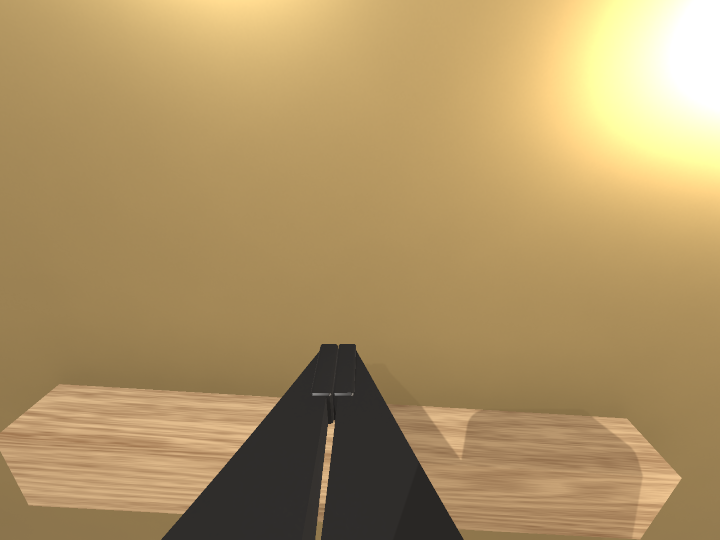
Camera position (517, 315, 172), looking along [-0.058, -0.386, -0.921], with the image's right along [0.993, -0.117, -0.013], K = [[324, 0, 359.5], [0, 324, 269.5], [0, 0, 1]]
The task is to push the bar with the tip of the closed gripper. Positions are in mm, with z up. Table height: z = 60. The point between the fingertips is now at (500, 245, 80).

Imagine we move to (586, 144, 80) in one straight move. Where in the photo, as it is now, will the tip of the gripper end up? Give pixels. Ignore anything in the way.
(557, 521)

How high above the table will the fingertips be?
20 mm

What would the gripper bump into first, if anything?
The bar
